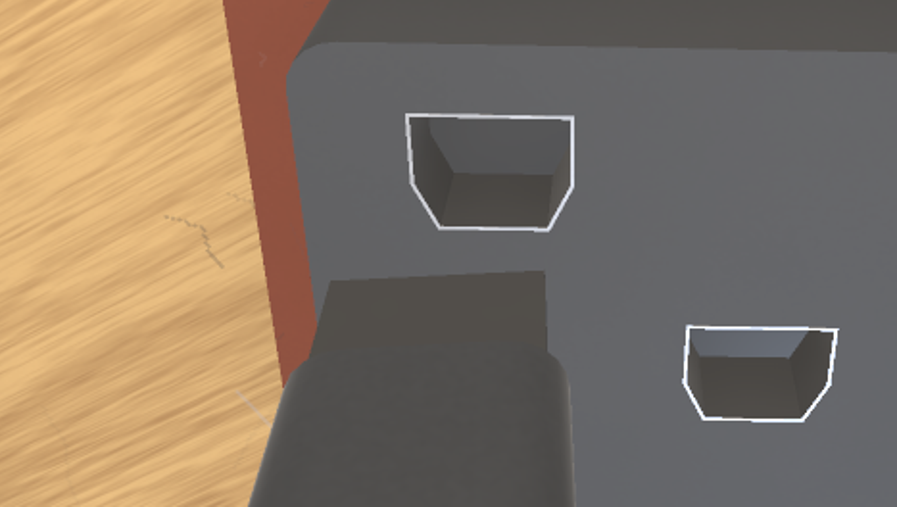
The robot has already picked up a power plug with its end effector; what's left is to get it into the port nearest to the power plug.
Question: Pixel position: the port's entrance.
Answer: (491, 173)
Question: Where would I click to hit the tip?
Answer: (444, 343)
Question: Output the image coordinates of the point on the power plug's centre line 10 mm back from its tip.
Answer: (434, 436)
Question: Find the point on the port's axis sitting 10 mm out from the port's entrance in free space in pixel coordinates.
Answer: (480, 230)
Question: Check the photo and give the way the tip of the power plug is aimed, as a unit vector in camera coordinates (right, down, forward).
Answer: [-0.08, -0.39, 0.92]
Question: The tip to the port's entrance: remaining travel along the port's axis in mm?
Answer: 31.1 mm
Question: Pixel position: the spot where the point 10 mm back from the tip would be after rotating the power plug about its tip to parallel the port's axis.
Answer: (423, 442)
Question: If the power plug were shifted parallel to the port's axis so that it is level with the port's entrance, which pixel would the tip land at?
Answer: (489, 136)
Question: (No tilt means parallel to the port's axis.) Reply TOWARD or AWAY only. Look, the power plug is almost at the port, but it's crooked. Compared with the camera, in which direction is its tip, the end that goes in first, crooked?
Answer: AWAY
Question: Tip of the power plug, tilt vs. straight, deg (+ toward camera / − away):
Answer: -4°
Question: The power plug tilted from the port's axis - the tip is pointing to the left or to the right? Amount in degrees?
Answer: 4° left
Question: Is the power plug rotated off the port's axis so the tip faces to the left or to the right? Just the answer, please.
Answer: Left
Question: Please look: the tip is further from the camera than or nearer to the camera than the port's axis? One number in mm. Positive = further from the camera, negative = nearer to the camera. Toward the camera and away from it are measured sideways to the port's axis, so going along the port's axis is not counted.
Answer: -4.5
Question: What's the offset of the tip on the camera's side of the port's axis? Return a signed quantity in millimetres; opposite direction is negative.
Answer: 4.5
